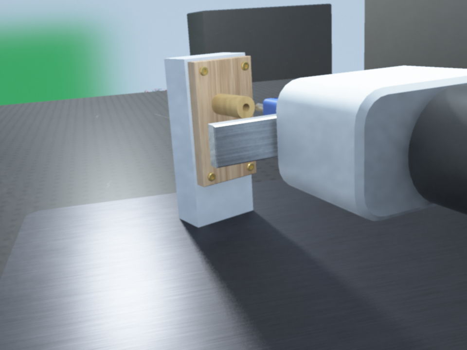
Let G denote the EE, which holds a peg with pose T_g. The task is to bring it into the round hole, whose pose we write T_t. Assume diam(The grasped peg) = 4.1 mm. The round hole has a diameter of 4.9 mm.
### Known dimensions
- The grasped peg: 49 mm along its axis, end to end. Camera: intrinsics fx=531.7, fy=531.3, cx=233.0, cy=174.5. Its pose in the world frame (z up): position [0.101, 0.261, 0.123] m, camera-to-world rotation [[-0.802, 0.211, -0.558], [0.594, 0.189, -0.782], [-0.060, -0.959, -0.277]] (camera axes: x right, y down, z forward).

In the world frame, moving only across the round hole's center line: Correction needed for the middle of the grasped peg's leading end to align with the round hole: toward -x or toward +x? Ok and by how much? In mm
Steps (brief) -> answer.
Move toward the bottom of the picture ≈ 1.4 mm, along [0.25, 0.00, -0.97]
Move further from the camera ≈ -2.9 mm, along [-0.97, 0.00, -0.25]
x: 1.4 × 0.25 + -2.9 × -0.97 = 3.2 mm
=> 3.2 mm +x
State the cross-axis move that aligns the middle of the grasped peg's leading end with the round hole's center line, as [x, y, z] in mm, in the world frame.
[3.2, 0.0, -0.6]
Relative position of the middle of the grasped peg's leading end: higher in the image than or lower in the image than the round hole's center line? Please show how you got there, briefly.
Tip at [258, 107], round hole at [246, 107]
Gap along the axis ≈ 6.9 mm
Pushed straight in, it lands at [250, 105]
Its miss has a component of 2.5 px toward the top of the picture
Scale that way ≈ 1.8 px/mm
Offset = 2.5 / 1.8 = 1.4 mm
=> higher
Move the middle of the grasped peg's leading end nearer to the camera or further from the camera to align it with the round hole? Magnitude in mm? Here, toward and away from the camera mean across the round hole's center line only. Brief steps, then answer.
Tip at [258, 107], round hole at [246, 107]
Gap along the axis ≈ 6.9 mm
Pushed straight in, it lands at [250, 105]
Its miss has a component of 4.0 px further from the camera
Scale that way ≈ 1.4 px/mm
Offset = 4.0 / 1.4 = 2.9 mm
=> 2.9 mm nearer
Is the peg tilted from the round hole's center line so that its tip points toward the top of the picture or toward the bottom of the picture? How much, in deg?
Hard to tell from this view: probably between 31° up and 2° down. I'd look again from closer, or from another side.
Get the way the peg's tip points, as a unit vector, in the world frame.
[-0.18, -0.98, -0.01]
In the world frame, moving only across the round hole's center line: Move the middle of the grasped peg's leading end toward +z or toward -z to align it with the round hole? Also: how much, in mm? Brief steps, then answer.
Move toward the bottom of the picture ≈ 1.4 mm, along [0.25, 0.00, -0.97]
Move further from the camera ≈ -2.9 mm, along [-0.97, 0.00, -0.25]
z: 1.4 × -0.97 + -2.9 × -0.25 = -0.6 mm
=> 0.6 mm -z
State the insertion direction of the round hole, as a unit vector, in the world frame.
[0.00, -1.00, 0.00]
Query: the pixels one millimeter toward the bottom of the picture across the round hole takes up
1.8
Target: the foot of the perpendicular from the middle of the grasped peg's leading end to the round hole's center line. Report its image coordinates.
[253, 108]
